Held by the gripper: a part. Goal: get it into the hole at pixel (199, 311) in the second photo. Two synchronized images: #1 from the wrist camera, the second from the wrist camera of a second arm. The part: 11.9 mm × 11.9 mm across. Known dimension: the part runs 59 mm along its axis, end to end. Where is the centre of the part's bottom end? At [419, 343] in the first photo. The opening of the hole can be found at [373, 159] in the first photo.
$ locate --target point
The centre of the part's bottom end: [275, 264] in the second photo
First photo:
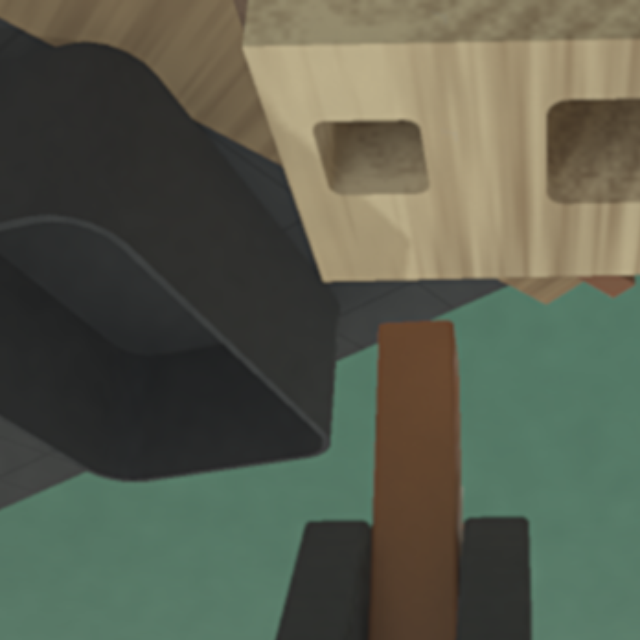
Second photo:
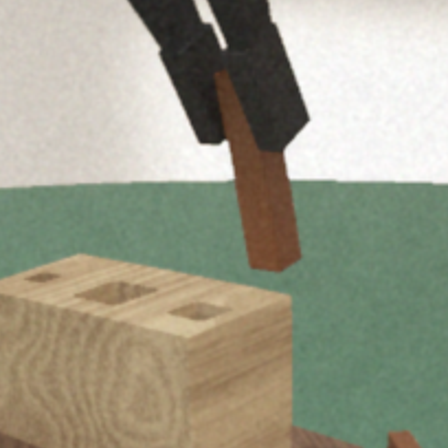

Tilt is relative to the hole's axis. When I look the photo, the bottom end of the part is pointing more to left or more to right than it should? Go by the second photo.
right

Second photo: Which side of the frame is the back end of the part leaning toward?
Left

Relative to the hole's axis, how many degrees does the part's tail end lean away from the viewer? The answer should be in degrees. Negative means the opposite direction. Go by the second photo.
-6

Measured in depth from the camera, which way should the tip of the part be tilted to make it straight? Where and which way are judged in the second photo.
Toward the camera

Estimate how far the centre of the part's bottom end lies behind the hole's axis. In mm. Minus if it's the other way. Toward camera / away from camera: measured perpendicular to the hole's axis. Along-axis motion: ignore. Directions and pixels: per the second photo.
30.2

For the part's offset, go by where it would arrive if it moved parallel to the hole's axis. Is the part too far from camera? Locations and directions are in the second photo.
Yes

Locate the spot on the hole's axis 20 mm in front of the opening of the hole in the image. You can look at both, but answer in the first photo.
[365, 287]

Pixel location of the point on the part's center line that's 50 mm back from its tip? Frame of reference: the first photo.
[418, 622]

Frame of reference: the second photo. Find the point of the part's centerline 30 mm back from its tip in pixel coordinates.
[259, 167]

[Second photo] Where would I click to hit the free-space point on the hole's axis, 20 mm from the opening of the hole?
[196, 239]

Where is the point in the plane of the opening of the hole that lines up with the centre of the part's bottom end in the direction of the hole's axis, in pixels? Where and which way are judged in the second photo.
[276, 278]

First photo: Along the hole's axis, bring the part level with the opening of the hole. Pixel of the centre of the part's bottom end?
[420, 320]
